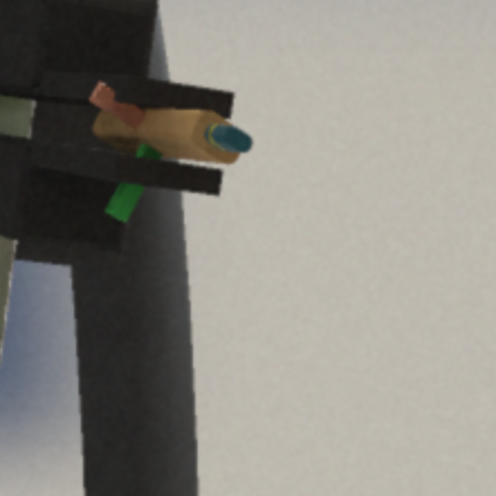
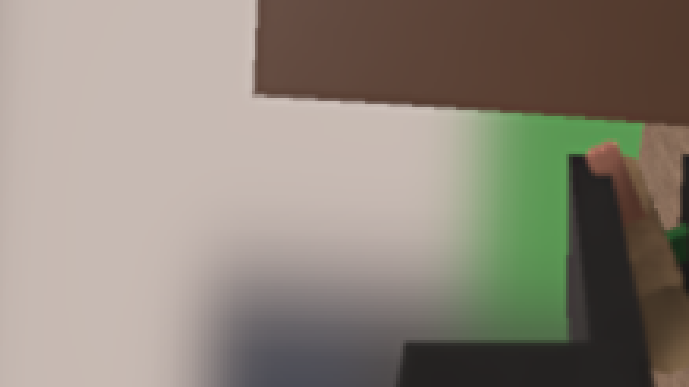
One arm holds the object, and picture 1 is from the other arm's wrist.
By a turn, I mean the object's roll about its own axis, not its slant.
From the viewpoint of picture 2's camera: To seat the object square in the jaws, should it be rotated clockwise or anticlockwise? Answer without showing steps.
Clockwise
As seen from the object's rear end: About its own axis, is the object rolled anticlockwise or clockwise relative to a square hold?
Anticlockwise
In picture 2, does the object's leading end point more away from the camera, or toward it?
Away
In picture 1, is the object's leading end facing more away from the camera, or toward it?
Toward
